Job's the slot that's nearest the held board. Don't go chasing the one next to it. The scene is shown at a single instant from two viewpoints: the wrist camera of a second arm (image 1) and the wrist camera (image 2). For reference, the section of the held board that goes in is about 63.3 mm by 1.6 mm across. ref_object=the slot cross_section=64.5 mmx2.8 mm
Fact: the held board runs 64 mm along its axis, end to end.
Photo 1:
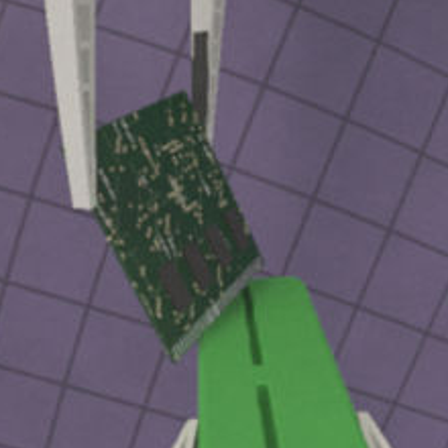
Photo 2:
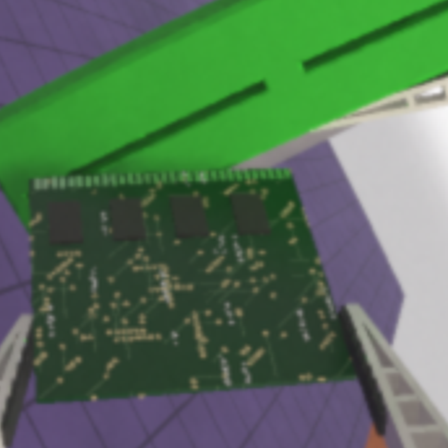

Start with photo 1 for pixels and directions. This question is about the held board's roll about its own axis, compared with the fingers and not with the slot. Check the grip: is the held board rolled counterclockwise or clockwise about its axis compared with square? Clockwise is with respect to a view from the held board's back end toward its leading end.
Clockwise
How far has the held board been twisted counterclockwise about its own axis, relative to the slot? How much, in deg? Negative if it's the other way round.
-28
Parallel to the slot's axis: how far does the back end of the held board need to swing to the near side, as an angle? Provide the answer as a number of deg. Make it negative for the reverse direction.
4
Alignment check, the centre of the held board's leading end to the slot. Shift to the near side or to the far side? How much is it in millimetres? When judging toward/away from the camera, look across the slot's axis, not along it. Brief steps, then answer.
Photo 1: leading end at [224, 308], slot at [250, 318]
Photo 2: leading end at [161, 174], slot at [143, 143]
Let g be the gap along the axis, d the offset away from photo 1's camera, and s the offset to the right in photo 1
s ≈ -7.8 mm
In photo 1 it looks 3.3 mm out along the axis: 0.92 g + 0.38 d + 0.01 s = 3.3
In photo 2 it looks 4.4 mm across the axis (right is positive): -0.89 d - 0.45 s = 4.4
Solving: g = 4.1 mm, d = -1.0 mm
So: 1.0 mm to the far side
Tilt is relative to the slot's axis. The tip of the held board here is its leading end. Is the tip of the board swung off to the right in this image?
Yes.
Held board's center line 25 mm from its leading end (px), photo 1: [188, 234]
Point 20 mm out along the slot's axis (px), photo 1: [247, 255]
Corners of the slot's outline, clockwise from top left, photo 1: [240, 283], [248, 282], [264, 364], [253, 364]
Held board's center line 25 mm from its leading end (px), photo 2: [174, 247]
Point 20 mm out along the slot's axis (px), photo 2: [143, 171]
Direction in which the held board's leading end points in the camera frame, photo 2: [-0.15, -0.77, 0.62]
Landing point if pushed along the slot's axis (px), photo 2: [161, 168]
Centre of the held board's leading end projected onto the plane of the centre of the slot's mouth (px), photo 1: [225, 320]
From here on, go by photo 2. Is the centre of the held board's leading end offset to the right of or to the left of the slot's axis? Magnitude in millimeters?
4.2 mm right
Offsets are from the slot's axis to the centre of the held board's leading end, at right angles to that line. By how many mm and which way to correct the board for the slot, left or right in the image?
4.2 mm left
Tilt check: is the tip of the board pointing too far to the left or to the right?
left
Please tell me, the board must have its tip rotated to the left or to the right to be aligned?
To the right.
